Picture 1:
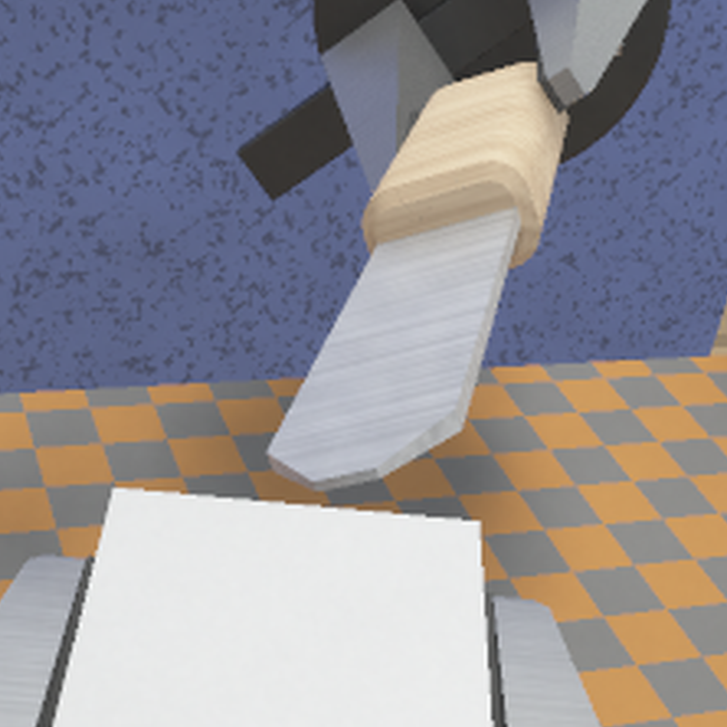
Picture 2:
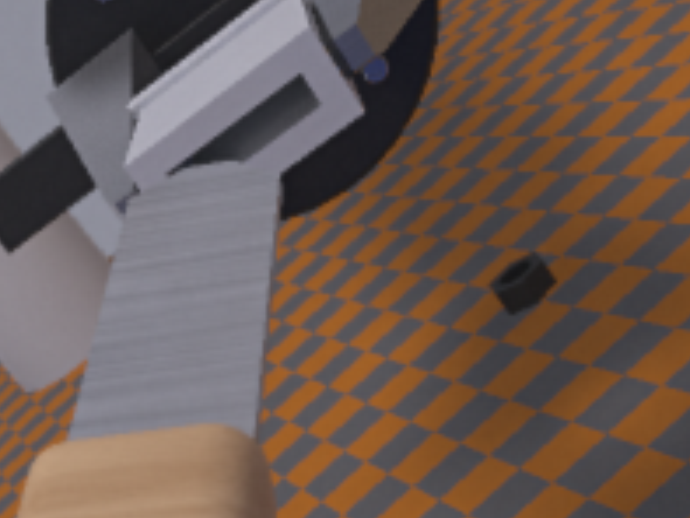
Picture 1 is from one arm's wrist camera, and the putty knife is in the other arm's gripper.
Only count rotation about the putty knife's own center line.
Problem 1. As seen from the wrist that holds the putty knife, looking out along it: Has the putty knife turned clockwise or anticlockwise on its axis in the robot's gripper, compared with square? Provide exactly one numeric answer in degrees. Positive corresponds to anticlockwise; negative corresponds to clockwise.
17
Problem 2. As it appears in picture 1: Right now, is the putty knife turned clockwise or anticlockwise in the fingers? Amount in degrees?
Clockwise, 17°
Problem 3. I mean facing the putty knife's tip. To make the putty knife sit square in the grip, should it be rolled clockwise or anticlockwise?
Anticlockwise
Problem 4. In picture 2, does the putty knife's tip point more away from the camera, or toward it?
Away
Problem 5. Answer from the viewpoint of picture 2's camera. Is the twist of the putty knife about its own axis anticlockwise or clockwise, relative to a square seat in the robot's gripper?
Anticlockwise
